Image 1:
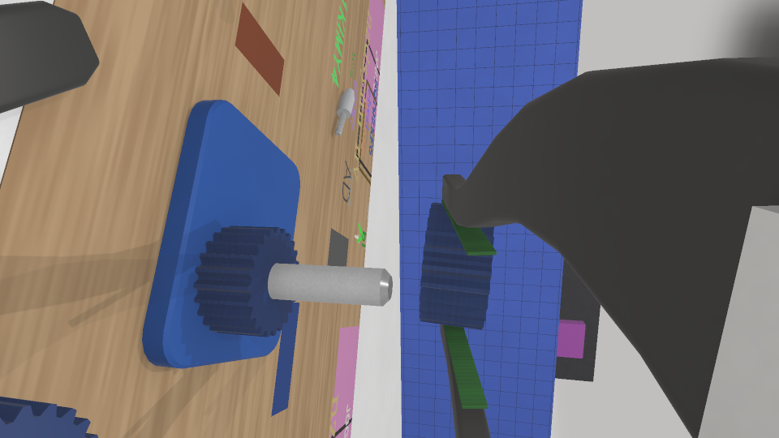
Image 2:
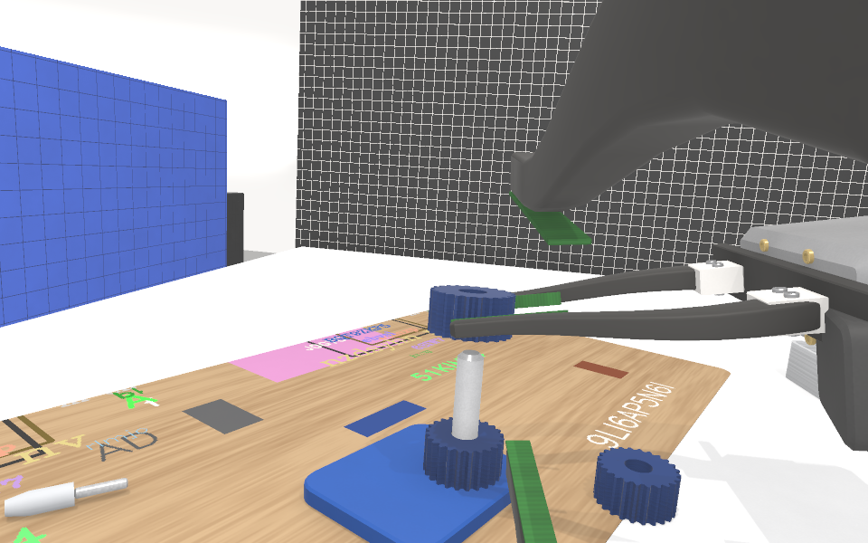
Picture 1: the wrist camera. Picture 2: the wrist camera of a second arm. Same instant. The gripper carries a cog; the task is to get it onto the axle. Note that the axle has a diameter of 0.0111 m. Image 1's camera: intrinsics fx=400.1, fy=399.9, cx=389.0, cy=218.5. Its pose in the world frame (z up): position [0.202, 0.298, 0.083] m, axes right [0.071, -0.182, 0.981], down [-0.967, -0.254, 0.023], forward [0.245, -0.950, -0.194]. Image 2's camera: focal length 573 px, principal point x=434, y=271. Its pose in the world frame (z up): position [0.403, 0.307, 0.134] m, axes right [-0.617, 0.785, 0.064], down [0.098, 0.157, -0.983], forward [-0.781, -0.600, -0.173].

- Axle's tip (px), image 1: x=390, y=287
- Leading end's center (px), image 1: x=427, y=261
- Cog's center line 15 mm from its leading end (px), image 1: x=480, y=267
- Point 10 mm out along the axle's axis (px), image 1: x=424, y=289
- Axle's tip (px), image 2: x=471, y=352
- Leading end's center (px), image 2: x=469, y=332
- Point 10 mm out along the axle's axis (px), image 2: x=472, y=329
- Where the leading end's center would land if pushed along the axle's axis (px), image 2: x=467, y=358
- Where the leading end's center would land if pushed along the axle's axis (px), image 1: x=390, y=259
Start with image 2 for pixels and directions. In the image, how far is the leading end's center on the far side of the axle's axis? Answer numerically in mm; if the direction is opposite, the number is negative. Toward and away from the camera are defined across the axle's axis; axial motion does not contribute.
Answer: -8
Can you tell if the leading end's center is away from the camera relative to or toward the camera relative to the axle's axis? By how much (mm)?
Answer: Toward, 8 mm
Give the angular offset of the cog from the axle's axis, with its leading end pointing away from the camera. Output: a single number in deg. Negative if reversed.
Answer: -4
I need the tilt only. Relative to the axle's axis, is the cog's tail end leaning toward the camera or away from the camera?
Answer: Away
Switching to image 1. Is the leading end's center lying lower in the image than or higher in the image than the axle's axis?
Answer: Higher
